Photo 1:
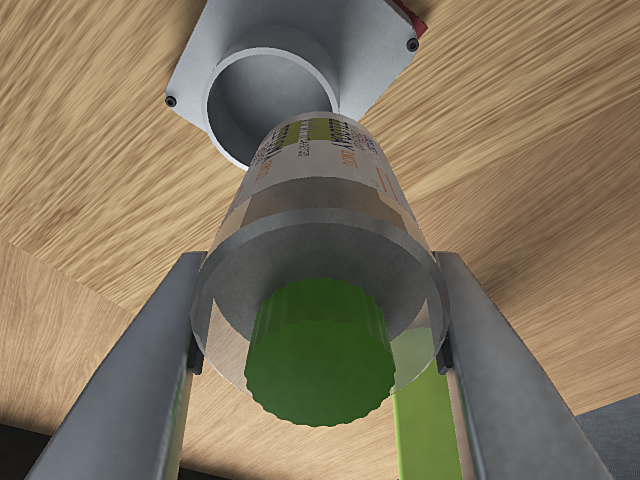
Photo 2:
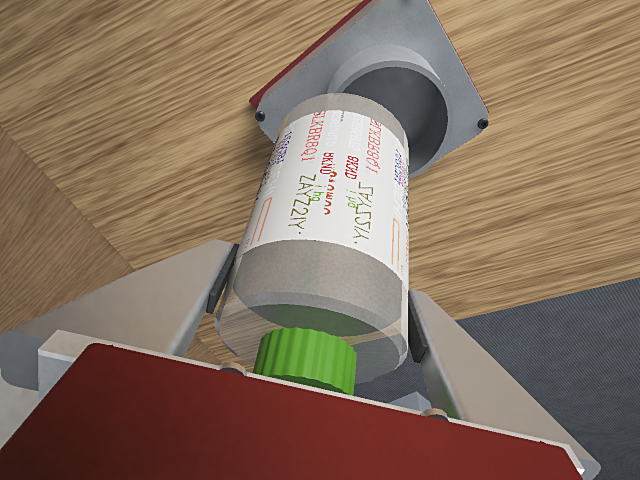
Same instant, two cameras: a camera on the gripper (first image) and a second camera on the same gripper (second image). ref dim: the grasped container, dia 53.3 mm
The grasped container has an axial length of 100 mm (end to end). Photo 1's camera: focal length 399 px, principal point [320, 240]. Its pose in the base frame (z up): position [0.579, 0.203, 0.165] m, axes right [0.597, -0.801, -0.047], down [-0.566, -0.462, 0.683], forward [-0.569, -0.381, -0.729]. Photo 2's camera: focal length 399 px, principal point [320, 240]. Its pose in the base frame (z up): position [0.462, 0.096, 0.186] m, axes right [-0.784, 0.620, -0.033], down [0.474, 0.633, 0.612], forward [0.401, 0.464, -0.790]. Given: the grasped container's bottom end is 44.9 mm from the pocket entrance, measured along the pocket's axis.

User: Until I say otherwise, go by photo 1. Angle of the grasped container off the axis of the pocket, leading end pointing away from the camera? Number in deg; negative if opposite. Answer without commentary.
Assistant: 14.5
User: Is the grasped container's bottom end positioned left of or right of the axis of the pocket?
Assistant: right
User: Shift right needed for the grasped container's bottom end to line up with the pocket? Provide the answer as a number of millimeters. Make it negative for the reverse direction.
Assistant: -25.5
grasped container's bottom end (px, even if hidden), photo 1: [320, 179]
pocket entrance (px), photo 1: [270, 120]
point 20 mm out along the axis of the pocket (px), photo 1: [264, 141]
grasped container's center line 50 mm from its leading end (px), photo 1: [320, 241]
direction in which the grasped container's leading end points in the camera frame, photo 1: [0.00, -0.48, 0.88]
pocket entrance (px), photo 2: [387, 128]
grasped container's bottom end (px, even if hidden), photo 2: [342, 149]
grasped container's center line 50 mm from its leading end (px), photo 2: [326, 244]
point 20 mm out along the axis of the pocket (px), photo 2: [392, 145]
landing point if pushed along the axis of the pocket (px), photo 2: [341, 110]
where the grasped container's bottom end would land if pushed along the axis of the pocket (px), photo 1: [324, 125]
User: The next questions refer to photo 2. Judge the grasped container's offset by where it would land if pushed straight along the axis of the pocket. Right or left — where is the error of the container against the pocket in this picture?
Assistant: Left
